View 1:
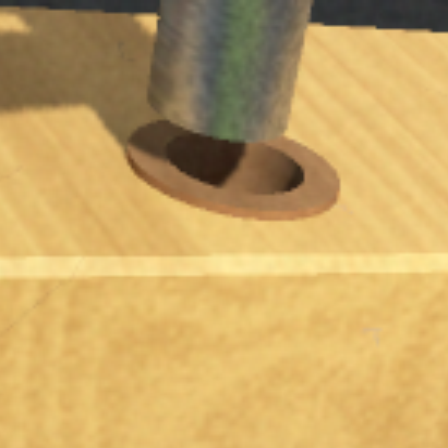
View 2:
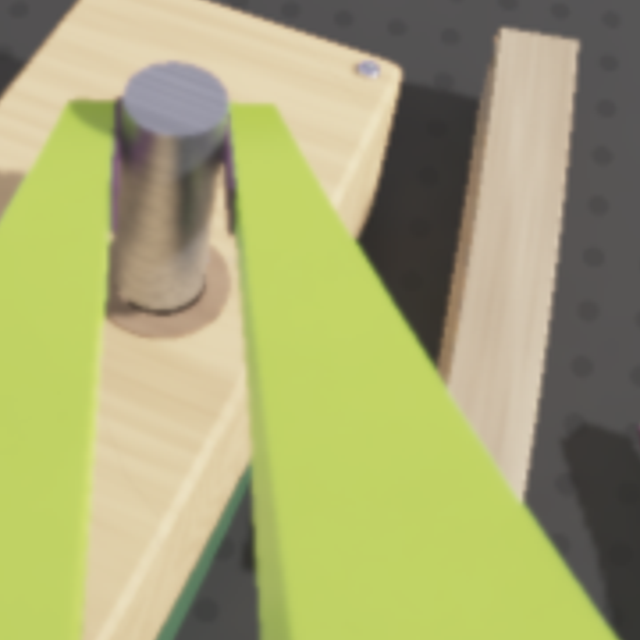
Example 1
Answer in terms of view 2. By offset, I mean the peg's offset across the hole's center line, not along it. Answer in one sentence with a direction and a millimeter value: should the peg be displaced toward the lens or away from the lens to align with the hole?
It should be displaced 3 mm away from the lens.
